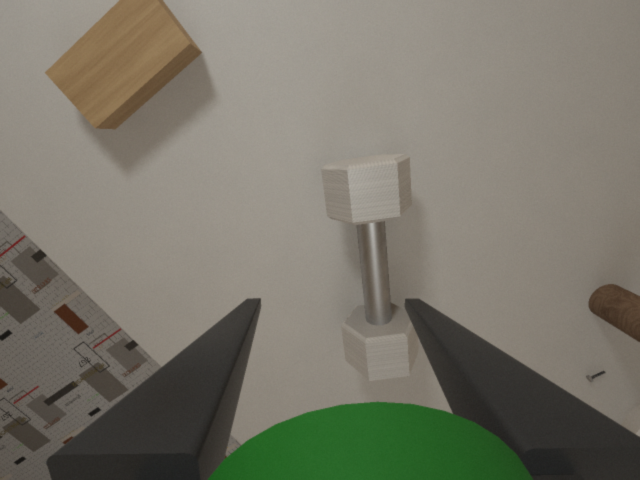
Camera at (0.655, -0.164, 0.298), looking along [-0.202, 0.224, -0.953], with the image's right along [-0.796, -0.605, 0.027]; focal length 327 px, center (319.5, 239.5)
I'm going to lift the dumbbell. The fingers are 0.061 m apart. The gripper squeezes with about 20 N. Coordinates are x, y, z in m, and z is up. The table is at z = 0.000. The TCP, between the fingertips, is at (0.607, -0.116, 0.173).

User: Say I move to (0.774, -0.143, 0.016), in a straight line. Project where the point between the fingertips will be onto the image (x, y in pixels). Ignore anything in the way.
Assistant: (169, 60)

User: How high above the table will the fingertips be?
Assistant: 0.016 m

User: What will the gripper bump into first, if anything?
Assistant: The wooden block
